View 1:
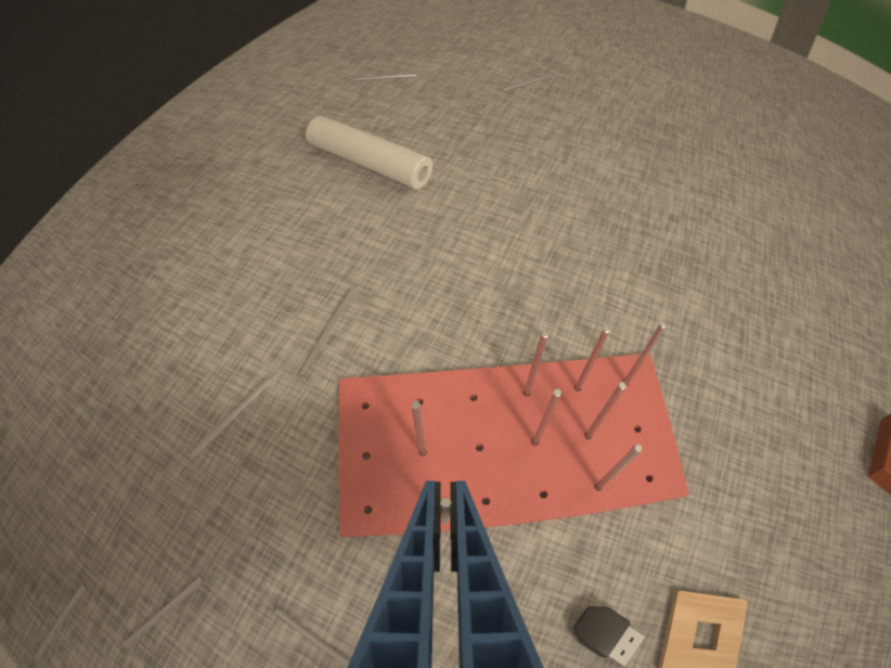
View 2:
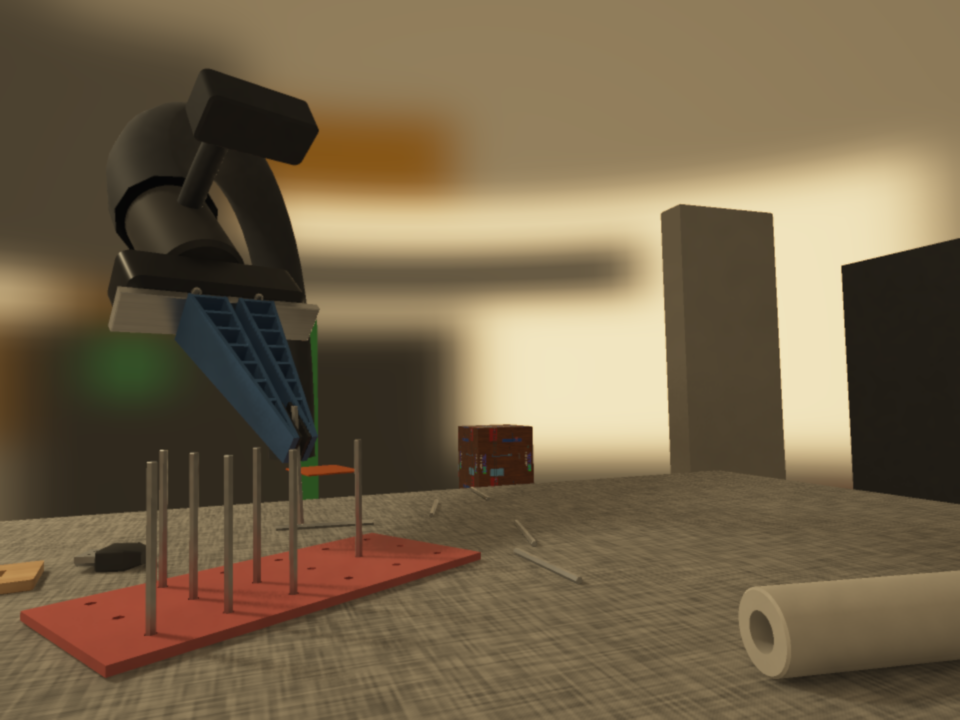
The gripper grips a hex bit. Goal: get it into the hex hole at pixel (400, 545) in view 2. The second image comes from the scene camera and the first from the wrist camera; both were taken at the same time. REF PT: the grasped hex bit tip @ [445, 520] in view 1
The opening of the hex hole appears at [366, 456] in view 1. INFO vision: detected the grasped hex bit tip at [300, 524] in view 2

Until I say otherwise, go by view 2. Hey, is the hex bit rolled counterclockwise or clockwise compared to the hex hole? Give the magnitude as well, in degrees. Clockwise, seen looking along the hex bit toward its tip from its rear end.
Can't tell exactly from this view: somewhere between 29.0° clockwise and 4.0° counterclockwise. I'd look again from closer, or from another side.

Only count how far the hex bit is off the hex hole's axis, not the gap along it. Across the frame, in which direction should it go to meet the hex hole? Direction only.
right

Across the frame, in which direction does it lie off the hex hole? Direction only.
left

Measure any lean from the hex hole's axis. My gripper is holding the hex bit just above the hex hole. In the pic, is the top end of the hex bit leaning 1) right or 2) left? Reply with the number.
2

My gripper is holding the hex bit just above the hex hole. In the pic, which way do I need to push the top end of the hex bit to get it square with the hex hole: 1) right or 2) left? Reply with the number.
1

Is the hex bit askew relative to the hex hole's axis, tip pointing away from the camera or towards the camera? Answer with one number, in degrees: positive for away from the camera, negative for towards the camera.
-4.0
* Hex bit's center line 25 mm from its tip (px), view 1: [445, 513]
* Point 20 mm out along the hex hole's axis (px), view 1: [358, 439]
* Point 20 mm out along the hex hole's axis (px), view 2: [399, 501]
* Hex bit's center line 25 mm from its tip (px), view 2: [297, 467]
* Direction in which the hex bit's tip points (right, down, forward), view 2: [0.09, 0.99, -0.12]
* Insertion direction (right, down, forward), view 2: [0.02, 1.00, -0.06]
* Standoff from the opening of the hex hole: 1.12 cm
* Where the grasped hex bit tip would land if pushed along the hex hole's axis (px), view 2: [301, 549]
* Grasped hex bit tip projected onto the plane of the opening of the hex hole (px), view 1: [445, 526]

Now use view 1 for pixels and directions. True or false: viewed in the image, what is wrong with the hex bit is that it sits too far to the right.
True

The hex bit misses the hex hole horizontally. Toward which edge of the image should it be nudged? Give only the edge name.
left
